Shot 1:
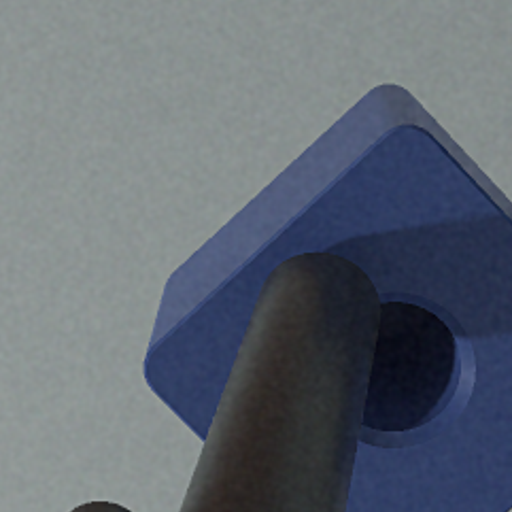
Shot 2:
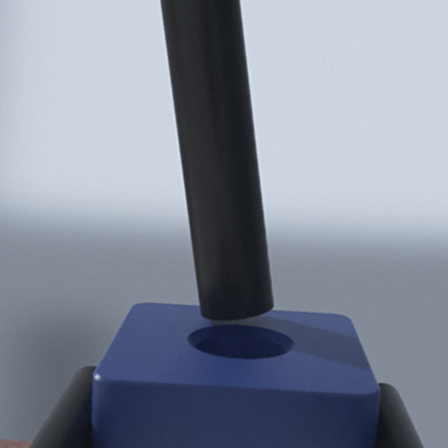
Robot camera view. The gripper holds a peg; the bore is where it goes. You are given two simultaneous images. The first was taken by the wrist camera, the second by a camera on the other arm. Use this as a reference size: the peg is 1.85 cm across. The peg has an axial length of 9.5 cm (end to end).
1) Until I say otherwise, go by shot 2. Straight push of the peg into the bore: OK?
Not yet. Tilt the peg's tail end 10° right, pivoting on its tip. Move the peg 1.3 mm right and 15.5 mm to the near side. Then slide it straight in.
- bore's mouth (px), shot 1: [394, 371]
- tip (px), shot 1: [319, 310]
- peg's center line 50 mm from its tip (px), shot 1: [277, 462]
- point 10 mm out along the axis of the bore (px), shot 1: [398, 390]
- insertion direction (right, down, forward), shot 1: [-0.02, -0.21, 0.98]
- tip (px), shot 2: [237, 308]
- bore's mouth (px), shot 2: [240, 340]
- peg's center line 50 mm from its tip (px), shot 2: [213, 106]
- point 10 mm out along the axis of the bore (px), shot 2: [243, 298]
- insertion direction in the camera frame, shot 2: [-0.06, 0.98, 0.18]
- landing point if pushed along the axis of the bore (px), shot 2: [236, 320]
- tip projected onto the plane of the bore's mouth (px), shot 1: [318, 305]

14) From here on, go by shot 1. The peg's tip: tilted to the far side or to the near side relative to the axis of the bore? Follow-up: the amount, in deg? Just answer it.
near side, 6°
